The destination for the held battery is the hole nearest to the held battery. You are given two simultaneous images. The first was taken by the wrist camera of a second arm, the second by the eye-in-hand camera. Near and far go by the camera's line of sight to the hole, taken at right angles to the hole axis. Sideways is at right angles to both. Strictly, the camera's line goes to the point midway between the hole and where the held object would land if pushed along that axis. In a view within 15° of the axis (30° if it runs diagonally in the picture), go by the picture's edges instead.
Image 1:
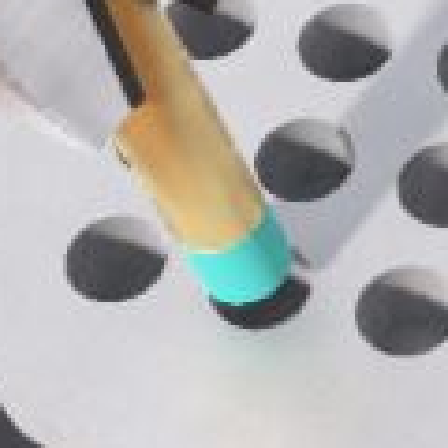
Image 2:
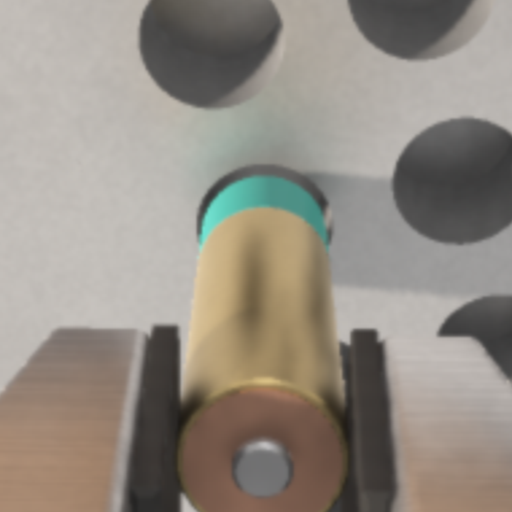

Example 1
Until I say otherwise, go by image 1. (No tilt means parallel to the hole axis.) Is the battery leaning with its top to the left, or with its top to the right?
Top to the left
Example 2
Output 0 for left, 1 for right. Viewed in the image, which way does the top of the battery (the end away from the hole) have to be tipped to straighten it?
1
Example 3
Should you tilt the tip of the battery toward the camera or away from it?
away
